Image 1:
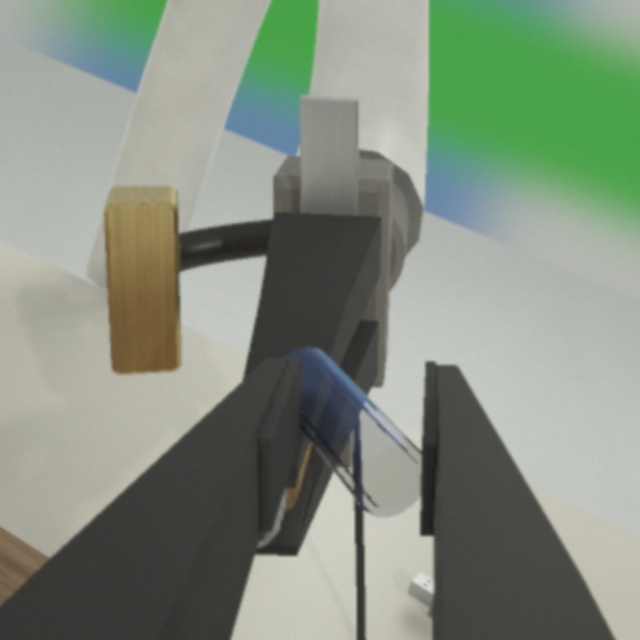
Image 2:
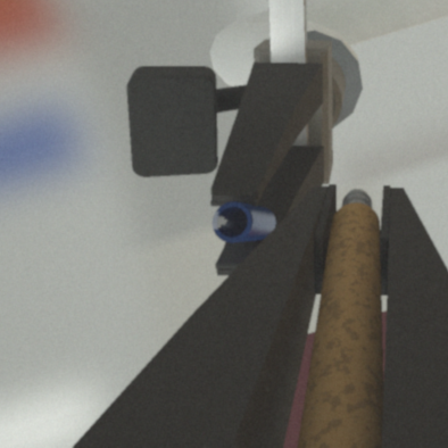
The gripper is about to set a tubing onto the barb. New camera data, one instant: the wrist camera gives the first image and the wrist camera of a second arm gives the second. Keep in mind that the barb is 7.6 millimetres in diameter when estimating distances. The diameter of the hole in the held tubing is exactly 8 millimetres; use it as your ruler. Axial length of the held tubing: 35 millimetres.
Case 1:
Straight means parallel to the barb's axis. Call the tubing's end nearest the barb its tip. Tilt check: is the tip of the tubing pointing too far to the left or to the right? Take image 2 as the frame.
left
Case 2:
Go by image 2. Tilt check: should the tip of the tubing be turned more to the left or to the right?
right
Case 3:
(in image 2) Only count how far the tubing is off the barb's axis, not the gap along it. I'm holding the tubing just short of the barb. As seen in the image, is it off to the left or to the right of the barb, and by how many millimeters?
To the left, 29.0 mm
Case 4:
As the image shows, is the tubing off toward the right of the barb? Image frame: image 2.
No
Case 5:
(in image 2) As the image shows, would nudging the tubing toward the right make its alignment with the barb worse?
No
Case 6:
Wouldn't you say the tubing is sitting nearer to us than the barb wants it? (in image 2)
No
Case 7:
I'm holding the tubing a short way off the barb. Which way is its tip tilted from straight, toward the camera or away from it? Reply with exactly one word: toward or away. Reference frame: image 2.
toward
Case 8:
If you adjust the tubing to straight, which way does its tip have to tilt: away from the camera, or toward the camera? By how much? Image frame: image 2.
Away from the camera, 27 degrees
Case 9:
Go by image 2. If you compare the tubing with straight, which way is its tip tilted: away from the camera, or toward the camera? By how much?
Toward the camera, 27 degrees
